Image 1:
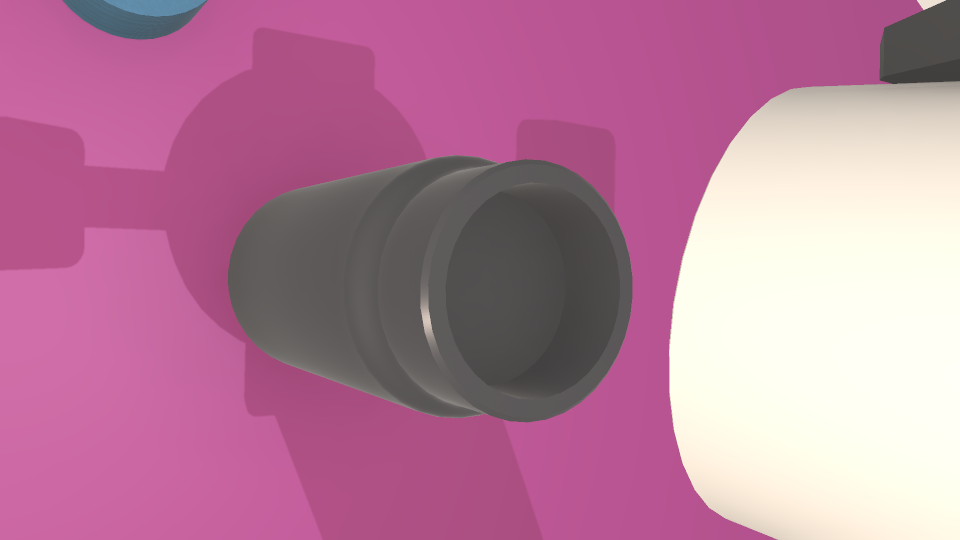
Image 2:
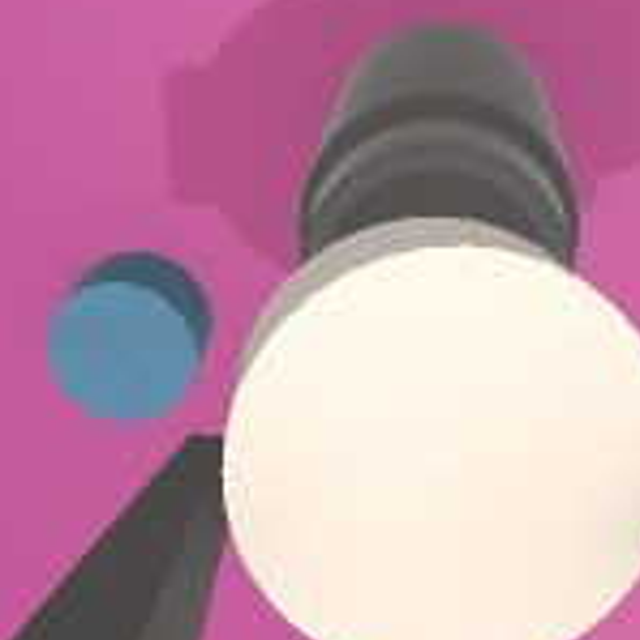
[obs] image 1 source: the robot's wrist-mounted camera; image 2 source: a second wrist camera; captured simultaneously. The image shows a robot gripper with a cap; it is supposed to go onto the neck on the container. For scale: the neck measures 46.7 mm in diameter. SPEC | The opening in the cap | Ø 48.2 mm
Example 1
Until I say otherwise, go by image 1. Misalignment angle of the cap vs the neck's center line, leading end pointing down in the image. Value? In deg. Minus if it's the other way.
-6

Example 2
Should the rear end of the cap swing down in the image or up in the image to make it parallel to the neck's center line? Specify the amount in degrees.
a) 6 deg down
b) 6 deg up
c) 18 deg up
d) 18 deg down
b

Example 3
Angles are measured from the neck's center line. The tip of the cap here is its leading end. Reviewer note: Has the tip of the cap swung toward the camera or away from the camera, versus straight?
The tip has swung 11° toward the camera.

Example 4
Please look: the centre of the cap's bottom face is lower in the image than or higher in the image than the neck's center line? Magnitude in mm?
0 mm
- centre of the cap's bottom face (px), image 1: (790, 308)
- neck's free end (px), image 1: (539, 290)
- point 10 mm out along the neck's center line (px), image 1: (575, 293)
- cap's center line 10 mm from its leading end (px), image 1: (877, 323)
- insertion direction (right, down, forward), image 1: [-0.53, -0.01, 0.85]
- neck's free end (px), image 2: (436, 276)
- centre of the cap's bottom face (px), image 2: (431, 411)
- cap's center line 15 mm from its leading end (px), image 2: (444, 445)
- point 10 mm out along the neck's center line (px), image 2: (435, 298)
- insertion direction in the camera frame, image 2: [0.03, -0.50, 0.87]
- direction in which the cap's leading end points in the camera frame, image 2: [-0.10, -0.32, 0.94]
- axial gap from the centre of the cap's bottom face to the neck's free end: 51 mm
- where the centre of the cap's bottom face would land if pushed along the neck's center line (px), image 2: (437, 276)
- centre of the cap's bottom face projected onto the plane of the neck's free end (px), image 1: (539, 292)
